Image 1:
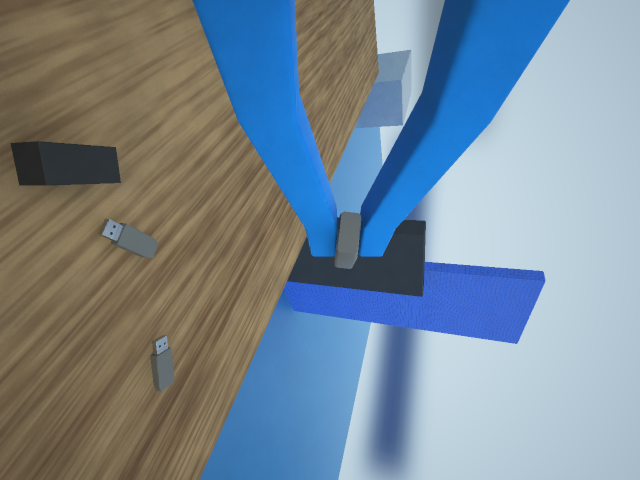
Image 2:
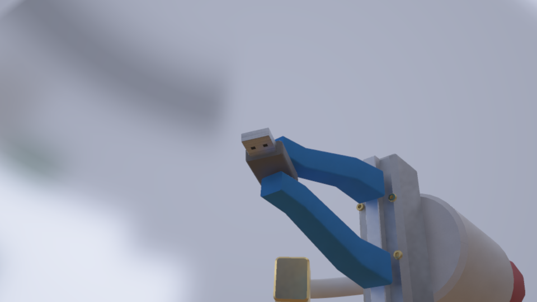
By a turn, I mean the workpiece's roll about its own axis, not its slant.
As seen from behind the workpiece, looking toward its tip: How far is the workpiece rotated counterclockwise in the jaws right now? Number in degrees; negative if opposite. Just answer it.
-7
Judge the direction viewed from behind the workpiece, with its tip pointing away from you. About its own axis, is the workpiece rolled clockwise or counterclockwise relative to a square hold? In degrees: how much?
clockwise, 7°
